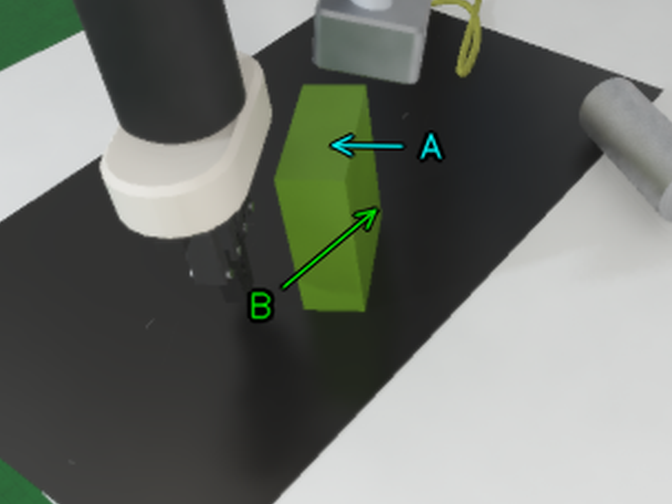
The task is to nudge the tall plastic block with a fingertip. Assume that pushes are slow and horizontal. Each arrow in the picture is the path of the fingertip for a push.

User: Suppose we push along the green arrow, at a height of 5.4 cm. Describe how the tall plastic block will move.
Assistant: It slides, and turns counterclockwise by about 30° (seen from above).
